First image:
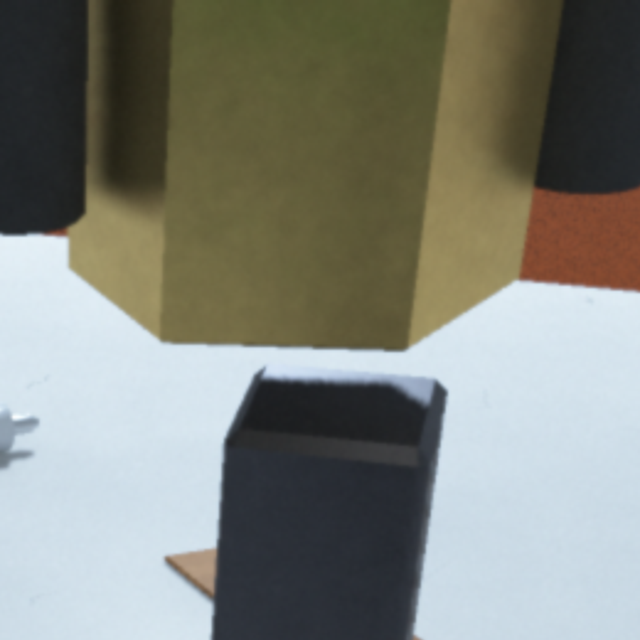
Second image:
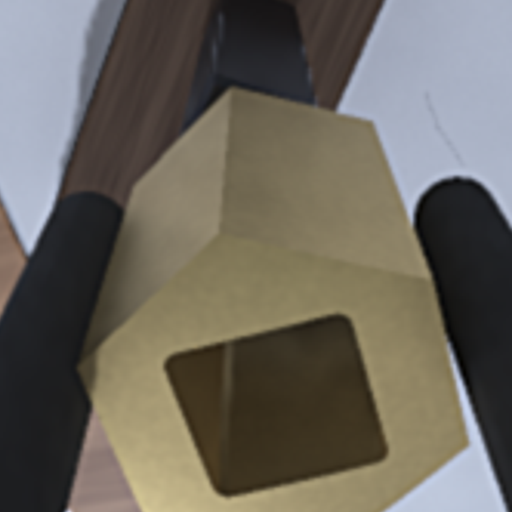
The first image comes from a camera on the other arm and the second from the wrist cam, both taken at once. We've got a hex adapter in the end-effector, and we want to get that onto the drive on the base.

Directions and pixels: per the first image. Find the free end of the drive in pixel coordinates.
(339, 402)

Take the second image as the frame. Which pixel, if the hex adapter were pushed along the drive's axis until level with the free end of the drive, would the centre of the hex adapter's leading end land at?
(270, 191)

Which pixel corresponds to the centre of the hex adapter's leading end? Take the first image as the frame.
(286, 277)

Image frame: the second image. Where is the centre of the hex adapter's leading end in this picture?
(271, 216)

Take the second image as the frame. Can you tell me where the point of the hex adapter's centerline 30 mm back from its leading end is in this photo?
(278, 378)

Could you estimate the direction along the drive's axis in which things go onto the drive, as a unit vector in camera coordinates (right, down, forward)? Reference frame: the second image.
[-0.02, -0.31, 0.95]

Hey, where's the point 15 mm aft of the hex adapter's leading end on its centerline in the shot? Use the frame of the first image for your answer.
(306, 34)

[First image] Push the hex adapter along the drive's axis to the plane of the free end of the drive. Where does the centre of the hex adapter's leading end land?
(278, 375)

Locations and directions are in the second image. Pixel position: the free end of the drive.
(244, 147)

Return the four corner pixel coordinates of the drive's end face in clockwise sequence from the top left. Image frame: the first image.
(268, 363), (435, 378), (418, 447), (238, 428)

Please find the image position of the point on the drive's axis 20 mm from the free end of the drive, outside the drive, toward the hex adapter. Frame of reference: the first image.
(372, 81)

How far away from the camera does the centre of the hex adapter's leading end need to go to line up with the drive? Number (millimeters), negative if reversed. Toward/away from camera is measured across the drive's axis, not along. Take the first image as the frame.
-4.1

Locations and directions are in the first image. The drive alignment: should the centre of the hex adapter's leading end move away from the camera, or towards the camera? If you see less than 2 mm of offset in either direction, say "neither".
Towards
